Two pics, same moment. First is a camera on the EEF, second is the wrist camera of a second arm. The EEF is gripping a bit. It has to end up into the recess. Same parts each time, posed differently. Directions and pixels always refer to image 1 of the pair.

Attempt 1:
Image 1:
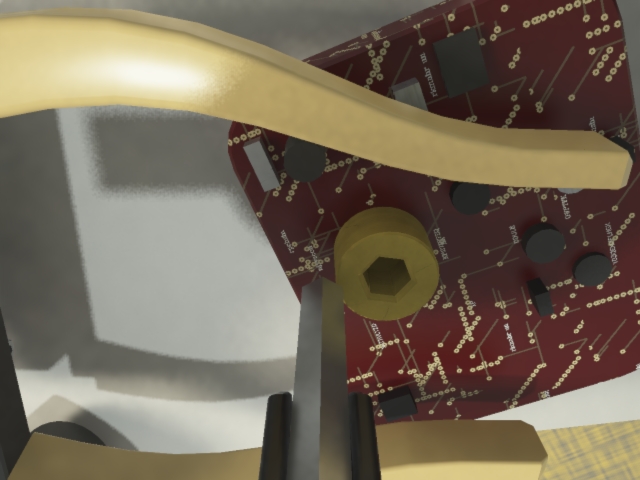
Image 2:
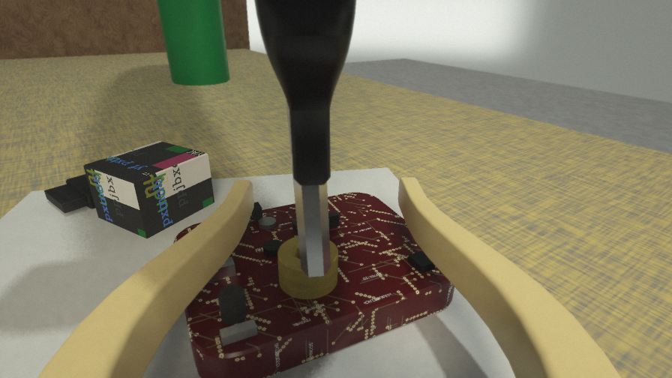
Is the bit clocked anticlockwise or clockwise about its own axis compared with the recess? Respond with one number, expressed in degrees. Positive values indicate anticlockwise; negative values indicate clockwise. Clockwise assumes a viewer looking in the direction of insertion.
-22
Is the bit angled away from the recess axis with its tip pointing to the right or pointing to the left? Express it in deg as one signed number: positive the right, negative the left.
1
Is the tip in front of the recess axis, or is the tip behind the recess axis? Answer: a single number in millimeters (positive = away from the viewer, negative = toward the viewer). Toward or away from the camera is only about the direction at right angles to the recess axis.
0.7
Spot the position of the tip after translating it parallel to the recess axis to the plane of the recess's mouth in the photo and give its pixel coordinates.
(322, 290)

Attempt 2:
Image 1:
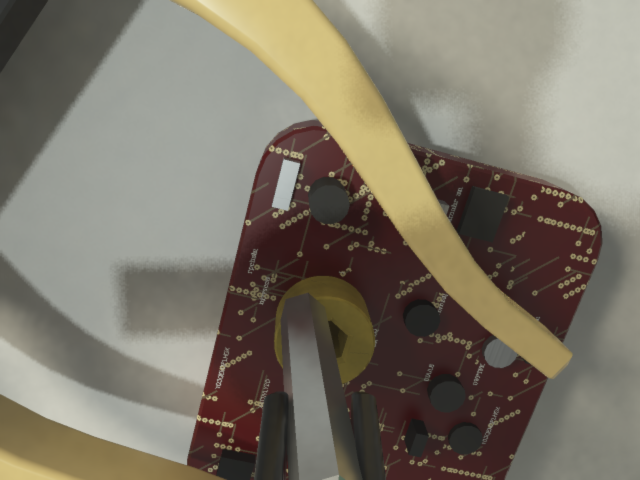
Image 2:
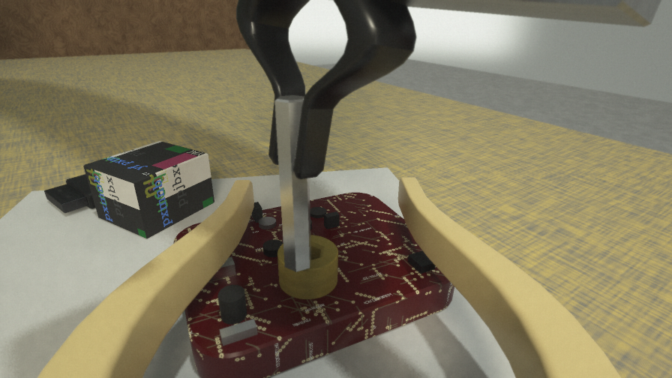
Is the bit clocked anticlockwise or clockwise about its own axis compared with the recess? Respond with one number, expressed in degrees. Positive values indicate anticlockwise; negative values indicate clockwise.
1
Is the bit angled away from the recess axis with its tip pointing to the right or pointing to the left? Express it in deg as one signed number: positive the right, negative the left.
-2
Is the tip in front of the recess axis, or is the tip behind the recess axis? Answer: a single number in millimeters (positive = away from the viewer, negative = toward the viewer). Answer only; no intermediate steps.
-7.0
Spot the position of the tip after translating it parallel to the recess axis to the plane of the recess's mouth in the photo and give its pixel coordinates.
(302, 311)

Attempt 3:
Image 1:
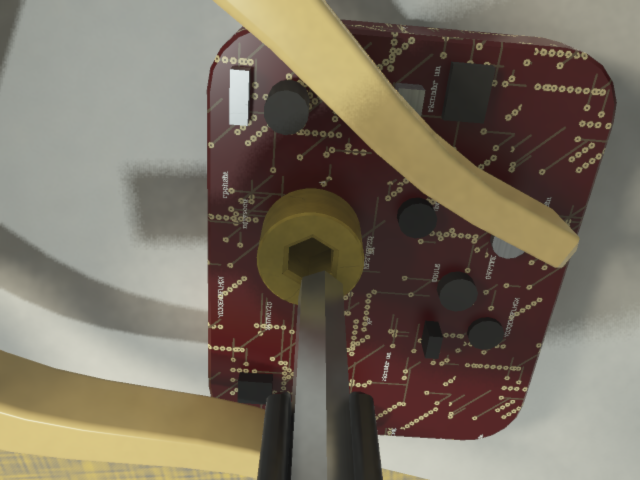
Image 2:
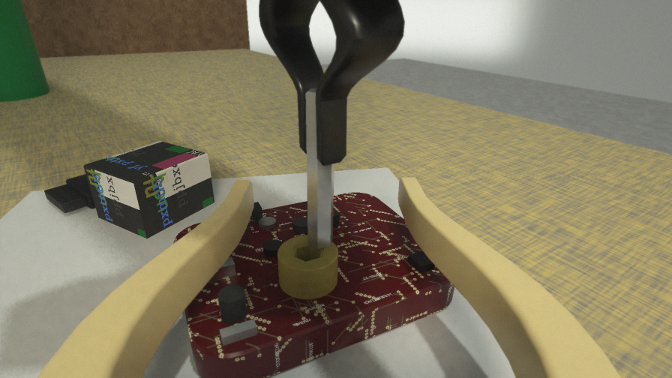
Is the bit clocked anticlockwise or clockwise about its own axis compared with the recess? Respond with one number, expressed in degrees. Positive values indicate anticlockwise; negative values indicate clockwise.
-6
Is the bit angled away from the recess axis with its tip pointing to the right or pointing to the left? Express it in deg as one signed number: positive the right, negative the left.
0
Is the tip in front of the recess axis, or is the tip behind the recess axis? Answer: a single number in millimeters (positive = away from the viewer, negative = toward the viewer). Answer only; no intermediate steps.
5.3
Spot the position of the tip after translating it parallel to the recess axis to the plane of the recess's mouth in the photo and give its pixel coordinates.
(320, 288)

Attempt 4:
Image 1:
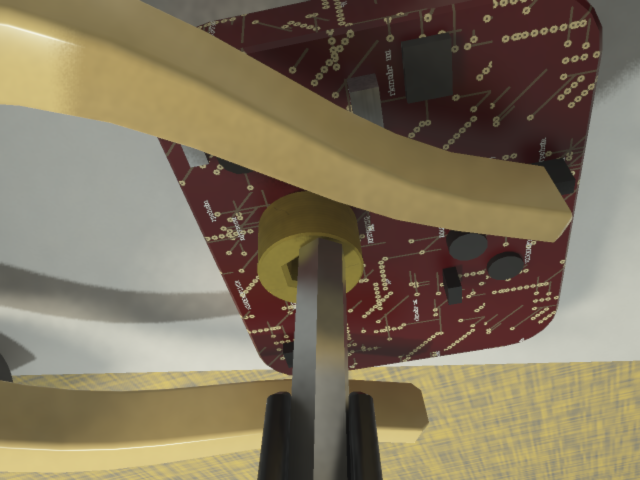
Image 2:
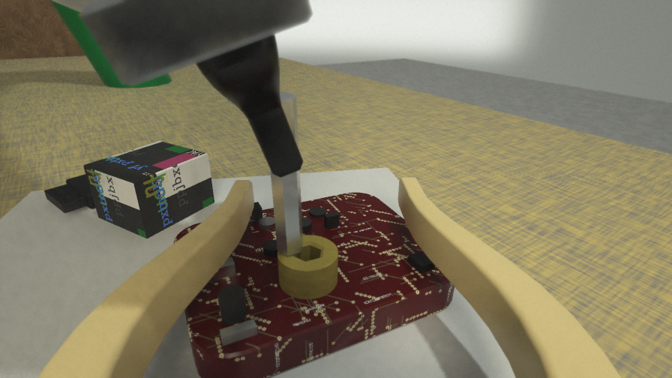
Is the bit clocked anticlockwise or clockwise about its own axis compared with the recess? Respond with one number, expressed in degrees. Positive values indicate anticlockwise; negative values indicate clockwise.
-1
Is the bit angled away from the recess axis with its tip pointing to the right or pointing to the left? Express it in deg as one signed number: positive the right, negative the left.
4
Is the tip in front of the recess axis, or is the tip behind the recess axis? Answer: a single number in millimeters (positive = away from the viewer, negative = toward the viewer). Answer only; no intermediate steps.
-5.1
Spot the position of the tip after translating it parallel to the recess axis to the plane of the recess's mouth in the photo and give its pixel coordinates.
(322, 251)

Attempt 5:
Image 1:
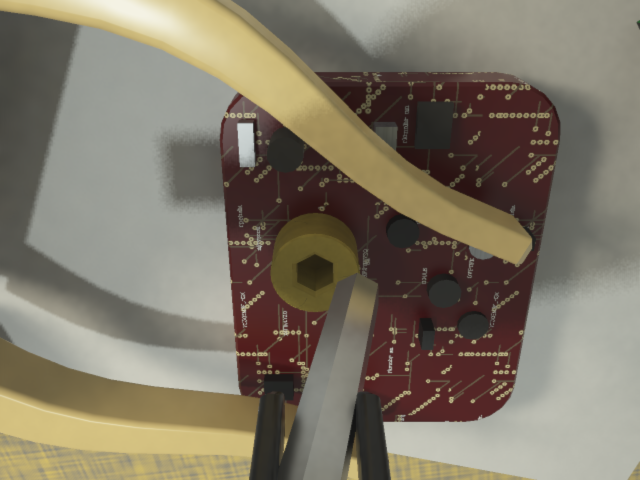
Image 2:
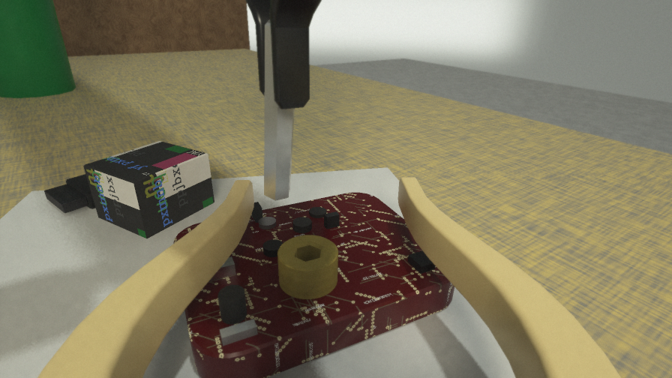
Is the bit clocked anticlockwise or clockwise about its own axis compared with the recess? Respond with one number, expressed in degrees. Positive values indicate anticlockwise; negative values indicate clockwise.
4
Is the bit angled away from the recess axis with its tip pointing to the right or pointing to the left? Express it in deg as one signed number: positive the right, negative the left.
11
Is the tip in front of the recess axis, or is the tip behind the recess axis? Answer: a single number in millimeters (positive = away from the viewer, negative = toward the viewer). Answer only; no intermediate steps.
-6.2
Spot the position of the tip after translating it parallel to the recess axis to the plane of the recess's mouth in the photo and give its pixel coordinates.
(353, 247)

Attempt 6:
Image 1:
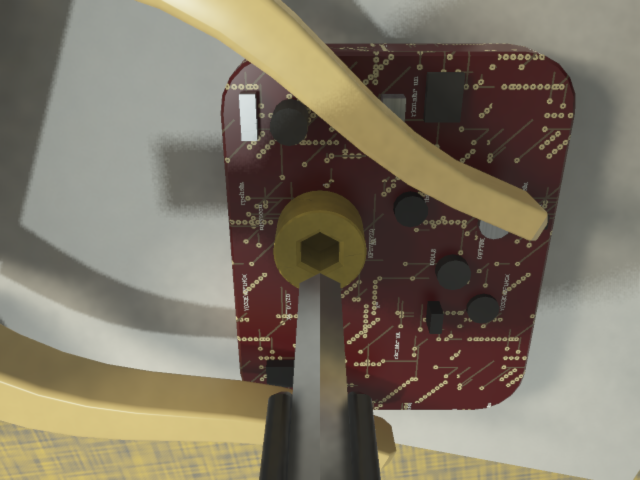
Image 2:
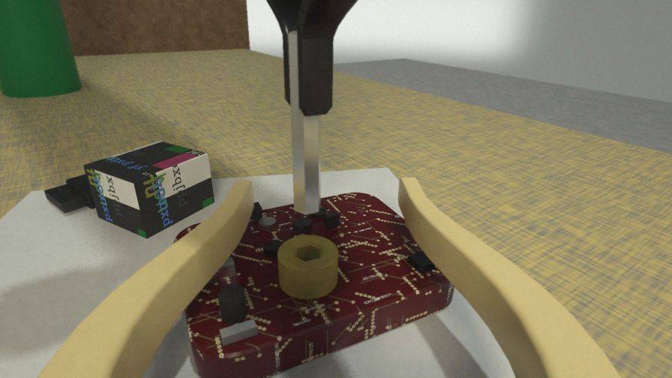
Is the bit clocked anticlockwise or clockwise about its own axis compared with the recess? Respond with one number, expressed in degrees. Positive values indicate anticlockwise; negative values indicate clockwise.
0
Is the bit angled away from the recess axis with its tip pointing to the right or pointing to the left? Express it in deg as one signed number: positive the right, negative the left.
0
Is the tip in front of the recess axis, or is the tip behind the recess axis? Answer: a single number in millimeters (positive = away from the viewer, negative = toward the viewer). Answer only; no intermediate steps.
0.0
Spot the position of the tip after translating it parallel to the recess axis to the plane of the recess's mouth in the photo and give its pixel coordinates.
(319, 253)
